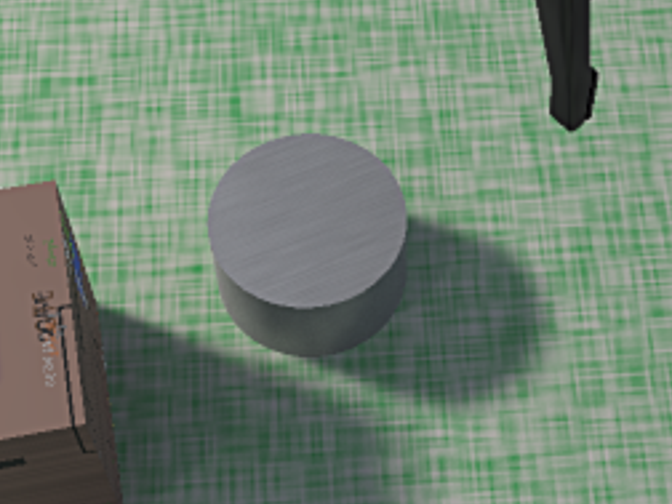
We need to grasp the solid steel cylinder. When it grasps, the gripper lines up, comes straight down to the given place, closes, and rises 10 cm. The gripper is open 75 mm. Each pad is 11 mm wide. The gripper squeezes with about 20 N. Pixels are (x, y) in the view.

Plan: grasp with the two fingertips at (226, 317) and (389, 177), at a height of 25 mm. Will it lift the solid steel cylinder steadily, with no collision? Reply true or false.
true
